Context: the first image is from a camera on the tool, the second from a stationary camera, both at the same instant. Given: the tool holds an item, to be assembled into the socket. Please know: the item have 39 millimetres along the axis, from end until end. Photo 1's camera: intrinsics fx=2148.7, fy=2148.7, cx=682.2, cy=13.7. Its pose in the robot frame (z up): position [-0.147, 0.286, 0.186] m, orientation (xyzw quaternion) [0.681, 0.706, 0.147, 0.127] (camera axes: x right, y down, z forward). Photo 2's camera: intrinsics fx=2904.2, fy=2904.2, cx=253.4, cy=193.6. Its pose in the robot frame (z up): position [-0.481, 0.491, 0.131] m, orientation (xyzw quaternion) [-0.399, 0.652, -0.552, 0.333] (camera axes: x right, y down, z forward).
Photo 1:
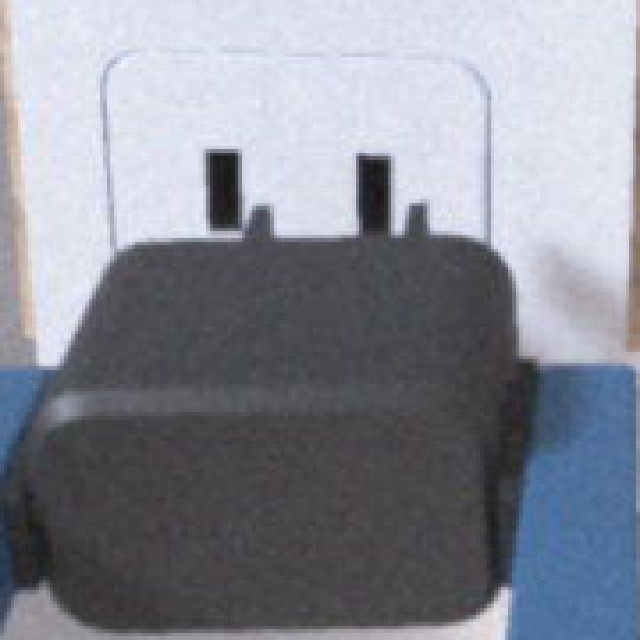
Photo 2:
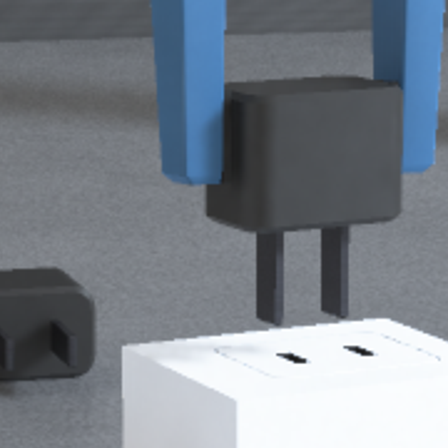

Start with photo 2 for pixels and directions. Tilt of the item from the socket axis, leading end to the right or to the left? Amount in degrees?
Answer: 0.2 degrees left
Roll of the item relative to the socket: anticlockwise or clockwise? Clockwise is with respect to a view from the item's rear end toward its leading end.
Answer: Anticlockwise
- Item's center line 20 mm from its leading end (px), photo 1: [309, 364]
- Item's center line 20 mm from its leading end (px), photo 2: [303, 201]
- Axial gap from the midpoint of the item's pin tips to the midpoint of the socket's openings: 6 mm
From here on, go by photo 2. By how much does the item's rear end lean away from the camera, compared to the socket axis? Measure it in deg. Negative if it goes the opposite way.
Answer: 0.1
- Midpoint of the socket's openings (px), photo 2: [326, 354]
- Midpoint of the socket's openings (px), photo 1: [299, 193]
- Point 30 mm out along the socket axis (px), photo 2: [328, 178]
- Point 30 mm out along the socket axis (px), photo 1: [239, 384]
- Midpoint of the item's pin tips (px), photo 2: [301, 318]
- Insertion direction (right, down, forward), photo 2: [-0.01, 0.99, 0.17]
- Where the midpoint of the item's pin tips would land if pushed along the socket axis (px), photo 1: [353, 199]
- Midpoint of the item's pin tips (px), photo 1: [344, 235]
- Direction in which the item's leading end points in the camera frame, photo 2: [-0.01, 0.99, 0.17]
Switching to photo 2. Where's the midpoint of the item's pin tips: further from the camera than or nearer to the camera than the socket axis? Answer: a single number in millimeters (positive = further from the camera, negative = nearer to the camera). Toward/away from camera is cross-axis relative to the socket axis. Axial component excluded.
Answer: -2
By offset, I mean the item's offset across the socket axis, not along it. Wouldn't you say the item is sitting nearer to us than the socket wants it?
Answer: Yes
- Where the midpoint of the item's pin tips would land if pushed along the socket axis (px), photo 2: [301, 356]
